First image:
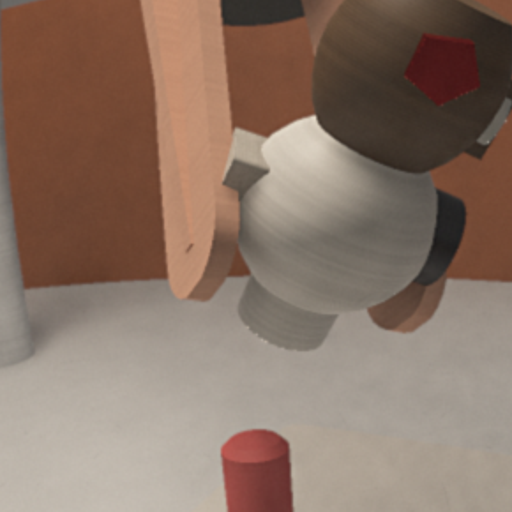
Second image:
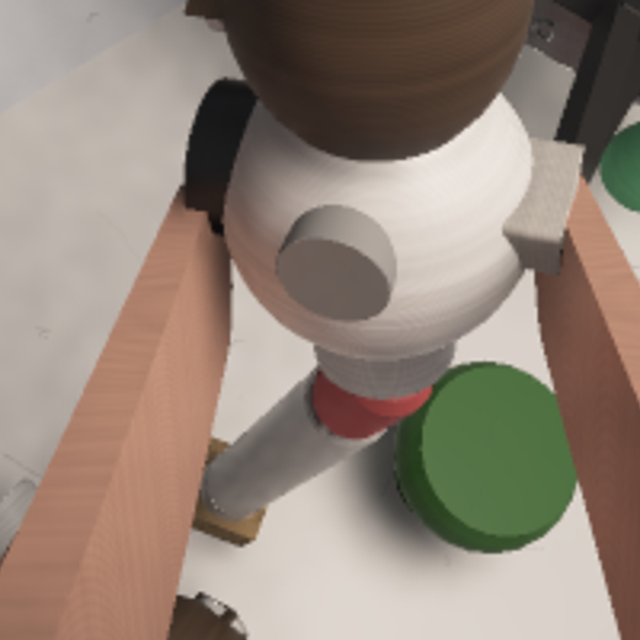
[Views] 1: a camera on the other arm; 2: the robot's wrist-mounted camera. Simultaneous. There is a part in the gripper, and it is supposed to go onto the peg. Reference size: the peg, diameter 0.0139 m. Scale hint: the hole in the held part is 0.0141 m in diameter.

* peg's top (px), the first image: (254, 439)
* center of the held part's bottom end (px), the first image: (281, 322)
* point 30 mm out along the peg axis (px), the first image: (242, 292)
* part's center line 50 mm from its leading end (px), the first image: (397, 95)
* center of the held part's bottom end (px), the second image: (384, 343)
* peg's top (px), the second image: (394, 367)
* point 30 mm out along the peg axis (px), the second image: (466, 313)
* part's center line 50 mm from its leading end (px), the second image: (377, 22)
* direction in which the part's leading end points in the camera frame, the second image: [0.02, 0.70, 0.71]
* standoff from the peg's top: 22.2 mm
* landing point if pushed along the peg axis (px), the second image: (339, 380)
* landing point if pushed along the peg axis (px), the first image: (287, 426)
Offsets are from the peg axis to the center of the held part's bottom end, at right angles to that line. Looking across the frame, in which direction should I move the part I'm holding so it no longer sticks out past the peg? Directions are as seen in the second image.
To the right.
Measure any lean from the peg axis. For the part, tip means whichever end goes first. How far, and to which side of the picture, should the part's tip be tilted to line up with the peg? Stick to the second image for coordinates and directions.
16° to the left
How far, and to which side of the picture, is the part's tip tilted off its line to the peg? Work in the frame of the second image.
16° to the right
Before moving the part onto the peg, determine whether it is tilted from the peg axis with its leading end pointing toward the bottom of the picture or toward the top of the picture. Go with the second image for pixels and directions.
down
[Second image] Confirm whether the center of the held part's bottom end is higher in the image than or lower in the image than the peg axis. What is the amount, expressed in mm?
lower, 2.5 mm
